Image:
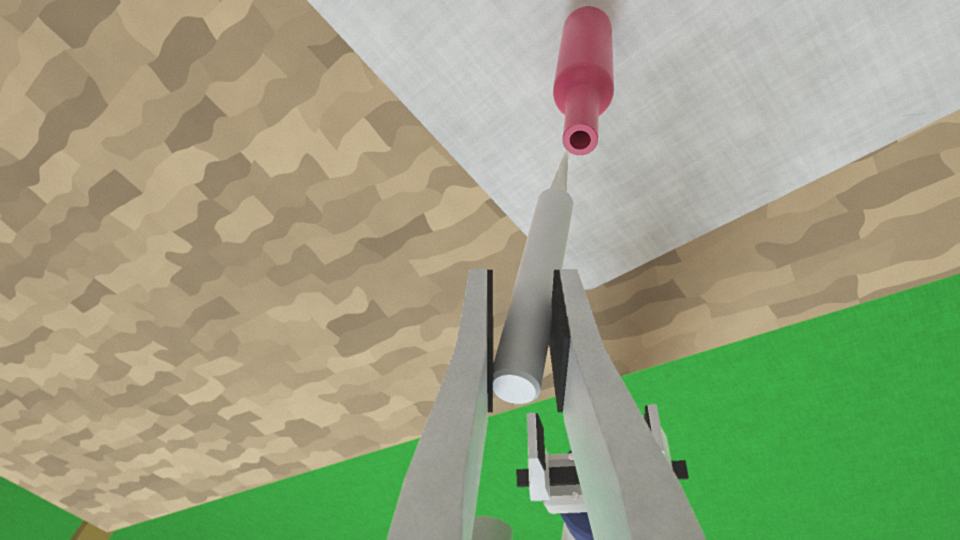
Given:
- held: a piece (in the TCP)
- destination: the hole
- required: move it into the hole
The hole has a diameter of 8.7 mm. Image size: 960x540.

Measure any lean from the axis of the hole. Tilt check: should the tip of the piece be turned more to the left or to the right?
left
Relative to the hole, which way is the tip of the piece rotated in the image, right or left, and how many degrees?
Right, 3 degrees
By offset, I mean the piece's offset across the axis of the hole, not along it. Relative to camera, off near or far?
Near
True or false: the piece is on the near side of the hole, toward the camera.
True
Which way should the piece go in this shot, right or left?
It should go right.
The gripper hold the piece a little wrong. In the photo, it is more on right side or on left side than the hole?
Left side
